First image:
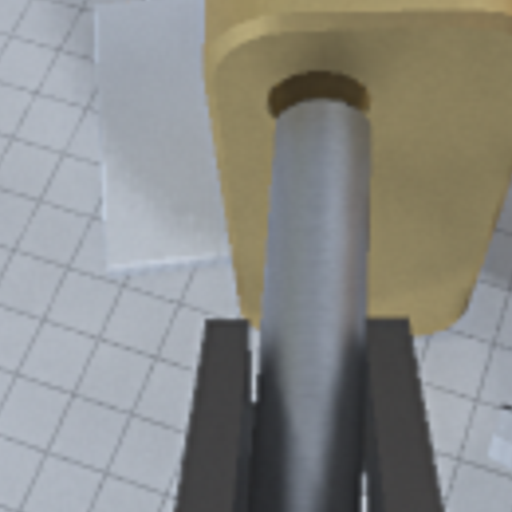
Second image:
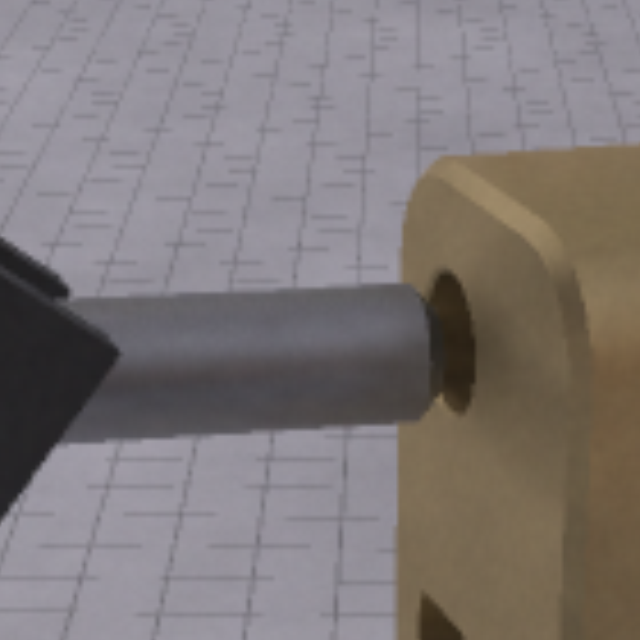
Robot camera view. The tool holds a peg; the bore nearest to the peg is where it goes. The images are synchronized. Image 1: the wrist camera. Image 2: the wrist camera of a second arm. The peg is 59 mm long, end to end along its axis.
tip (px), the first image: (324, 118)
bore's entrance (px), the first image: (318, 103)
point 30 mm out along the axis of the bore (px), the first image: (322, 368)
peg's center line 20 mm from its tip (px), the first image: (315, 287)
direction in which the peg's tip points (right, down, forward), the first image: [0.06, -0.91, 0.41]
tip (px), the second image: (430, 351)
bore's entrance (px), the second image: (448, 342)
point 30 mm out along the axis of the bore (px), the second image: (47, 381)
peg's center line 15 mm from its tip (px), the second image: (230, 362)
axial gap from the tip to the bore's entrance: 0.0016 m
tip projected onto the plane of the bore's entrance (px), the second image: (451, 349)
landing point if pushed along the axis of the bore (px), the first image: (323, 105)
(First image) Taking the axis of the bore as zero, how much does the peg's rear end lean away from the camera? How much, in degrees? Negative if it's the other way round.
-1
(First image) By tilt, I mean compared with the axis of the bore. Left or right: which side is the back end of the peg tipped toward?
Left
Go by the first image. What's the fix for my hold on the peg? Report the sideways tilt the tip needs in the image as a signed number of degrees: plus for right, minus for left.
-3°
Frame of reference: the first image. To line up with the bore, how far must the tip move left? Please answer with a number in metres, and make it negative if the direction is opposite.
0.0006
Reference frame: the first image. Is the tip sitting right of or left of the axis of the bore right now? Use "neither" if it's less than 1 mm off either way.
neither
